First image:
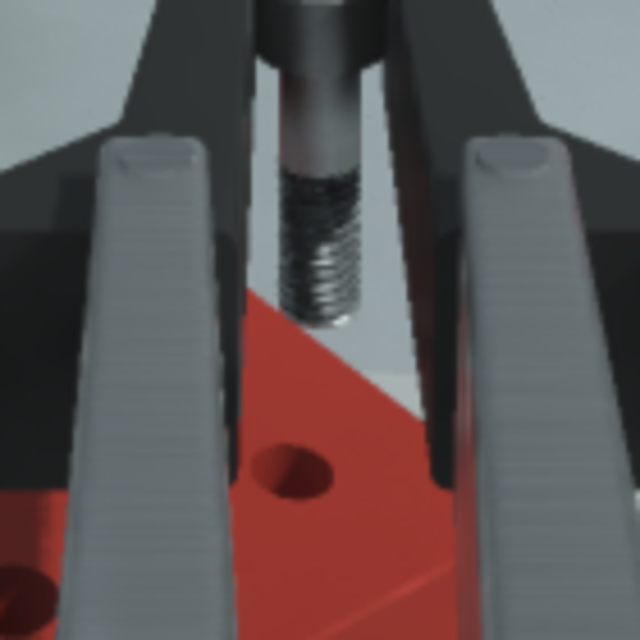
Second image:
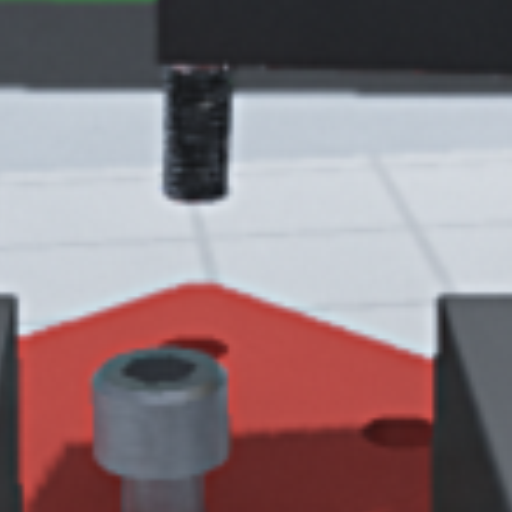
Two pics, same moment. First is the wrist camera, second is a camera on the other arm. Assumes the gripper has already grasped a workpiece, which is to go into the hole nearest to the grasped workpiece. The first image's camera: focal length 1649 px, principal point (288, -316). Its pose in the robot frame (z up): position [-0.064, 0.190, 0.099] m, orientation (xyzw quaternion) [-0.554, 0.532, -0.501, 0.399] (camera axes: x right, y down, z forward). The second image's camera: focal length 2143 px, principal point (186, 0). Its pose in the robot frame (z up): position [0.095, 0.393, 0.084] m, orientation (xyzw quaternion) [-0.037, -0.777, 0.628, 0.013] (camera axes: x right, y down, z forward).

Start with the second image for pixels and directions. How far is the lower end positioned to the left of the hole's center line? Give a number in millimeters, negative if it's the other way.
-1.0
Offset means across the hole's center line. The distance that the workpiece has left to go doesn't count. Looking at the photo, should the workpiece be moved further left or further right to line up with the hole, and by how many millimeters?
Further left, 1.0 mm
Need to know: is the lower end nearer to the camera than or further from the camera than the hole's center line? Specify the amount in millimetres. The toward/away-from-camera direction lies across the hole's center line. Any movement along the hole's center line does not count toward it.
further, 0.1 mm
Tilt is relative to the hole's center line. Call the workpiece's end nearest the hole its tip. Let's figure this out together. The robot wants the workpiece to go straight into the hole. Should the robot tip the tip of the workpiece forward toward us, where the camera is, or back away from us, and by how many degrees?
Forward toward us, 8 degrees.
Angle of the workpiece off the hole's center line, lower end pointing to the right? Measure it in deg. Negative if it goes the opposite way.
-2
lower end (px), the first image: (318, 306)
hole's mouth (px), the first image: (292, 471)
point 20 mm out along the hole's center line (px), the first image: (319, 285)
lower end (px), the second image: (196, 191)
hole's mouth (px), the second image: (191, 349)
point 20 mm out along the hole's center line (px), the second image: (187, 179)
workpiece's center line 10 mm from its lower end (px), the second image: (198, 108)
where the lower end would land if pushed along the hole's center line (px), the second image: (200, 349)
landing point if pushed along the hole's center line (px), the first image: (293, 478)
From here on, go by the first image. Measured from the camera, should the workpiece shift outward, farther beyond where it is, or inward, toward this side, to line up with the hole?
Outward
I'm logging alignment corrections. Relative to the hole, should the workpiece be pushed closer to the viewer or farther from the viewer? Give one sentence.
It should be pushed farther from the viewer.
